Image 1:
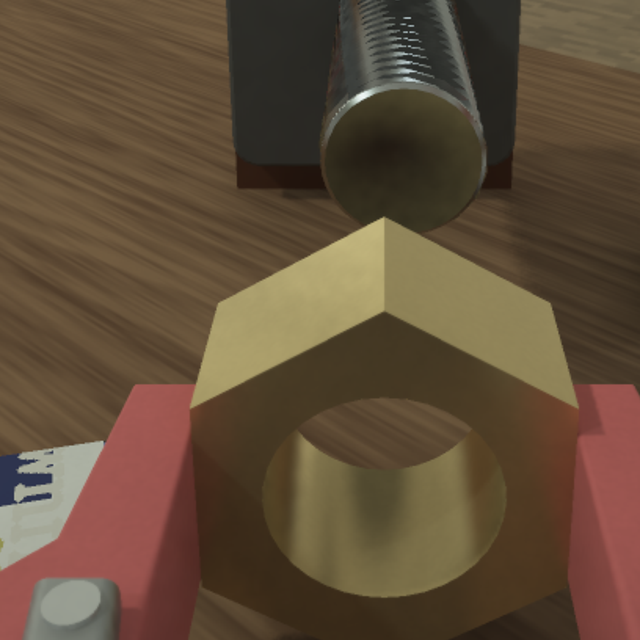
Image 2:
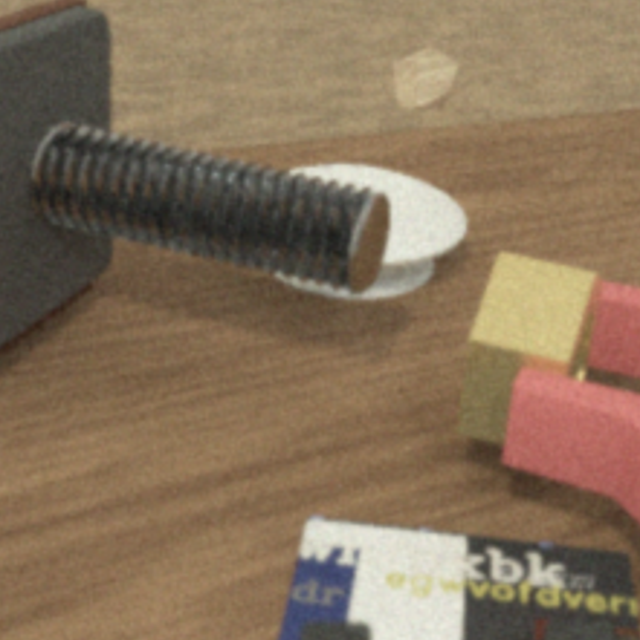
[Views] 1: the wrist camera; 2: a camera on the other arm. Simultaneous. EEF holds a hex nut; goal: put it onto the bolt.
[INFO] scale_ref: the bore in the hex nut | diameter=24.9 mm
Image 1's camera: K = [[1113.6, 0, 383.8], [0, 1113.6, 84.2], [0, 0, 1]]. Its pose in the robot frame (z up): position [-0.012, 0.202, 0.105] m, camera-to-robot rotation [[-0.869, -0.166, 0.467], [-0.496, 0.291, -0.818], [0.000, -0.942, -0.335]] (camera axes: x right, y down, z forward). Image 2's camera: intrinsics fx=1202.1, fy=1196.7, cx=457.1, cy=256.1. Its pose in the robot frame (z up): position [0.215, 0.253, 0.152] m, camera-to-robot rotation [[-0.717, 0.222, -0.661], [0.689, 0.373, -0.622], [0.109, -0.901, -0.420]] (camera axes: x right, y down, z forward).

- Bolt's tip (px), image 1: [403, 162]
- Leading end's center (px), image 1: [384, 383]
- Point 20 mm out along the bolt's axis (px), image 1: [406, 229]
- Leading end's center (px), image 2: [486, 344]
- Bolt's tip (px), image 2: [374, 243]
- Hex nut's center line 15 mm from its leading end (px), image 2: [554, 360]
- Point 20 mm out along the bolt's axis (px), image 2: [462, 263]
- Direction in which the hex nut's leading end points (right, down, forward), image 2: [-0.95, -0.21, 0.21]
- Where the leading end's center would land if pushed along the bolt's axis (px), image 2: [364, 315]
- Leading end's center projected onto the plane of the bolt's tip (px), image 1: [384, 268]

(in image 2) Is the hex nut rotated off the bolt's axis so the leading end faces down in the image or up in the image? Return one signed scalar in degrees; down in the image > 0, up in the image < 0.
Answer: 0

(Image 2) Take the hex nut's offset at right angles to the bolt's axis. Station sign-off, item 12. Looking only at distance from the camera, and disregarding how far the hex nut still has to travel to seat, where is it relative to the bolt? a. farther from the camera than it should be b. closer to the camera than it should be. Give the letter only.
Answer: a

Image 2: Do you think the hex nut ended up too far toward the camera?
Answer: No

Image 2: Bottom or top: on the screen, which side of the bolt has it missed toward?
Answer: bottom

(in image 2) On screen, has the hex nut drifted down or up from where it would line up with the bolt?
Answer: Down

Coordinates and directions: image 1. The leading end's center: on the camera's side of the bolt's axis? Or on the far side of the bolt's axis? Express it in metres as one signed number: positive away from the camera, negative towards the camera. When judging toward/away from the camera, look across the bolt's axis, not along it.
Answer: 0.0164
